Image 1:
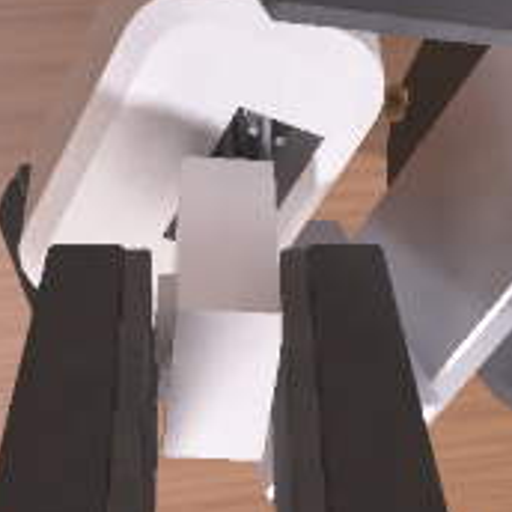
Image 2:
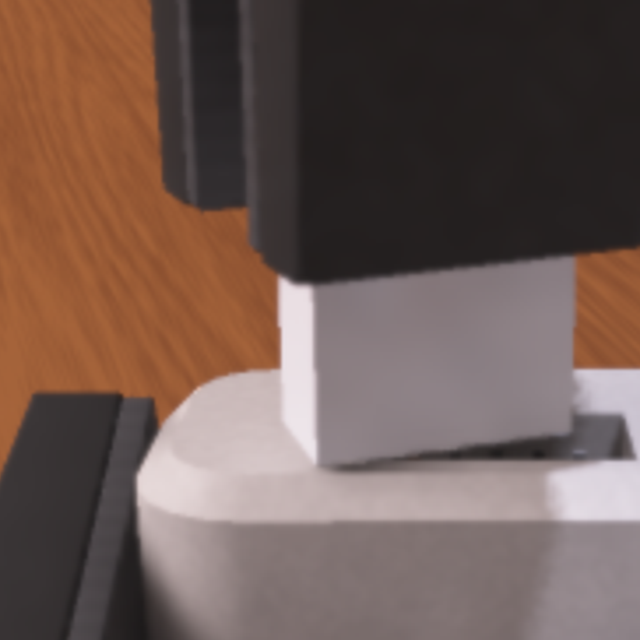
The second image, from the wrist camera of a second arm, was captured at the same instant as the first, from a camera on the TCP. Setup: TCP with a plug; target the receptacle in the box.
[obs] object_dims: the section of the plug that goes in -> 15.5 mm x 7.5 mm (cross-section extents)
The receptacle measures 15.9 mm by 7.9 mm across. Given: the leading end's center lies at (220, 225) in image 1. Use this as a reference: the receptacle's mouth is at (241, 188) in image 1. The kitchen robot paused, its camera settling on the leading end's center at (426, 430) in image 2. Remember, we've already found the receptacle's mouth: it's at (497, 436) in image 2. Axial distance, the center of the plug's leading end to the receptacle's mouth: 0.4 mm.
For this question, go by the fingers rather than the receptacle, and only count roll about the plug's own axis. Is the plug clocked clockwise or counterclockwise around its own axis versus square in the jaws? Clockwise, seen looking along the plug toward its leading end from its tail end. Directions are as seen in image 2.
Clockwise
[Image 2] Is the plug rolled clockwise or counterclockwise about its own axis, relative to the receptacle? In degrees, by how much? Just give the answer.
19.7° counterclockwise
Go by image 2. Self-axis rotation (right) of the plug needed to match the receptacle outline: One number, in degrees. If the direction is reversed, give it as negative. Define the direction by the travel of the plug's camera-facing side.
-19.7
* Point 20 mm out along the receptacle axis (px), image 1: (245, 367)
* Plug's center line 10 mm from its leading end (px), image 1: (220, 308)
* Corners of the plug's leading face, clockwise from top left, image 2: (283, 425), (523, 396), (571, 435), (316, 470)
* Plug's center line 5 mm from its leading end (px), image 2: (426, 350)
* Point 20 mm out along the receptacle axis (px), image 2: (500, 102)
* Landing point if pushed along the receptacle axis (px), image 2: (426, 436)
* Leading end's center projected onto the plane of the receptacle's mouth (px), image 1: (220, 222)
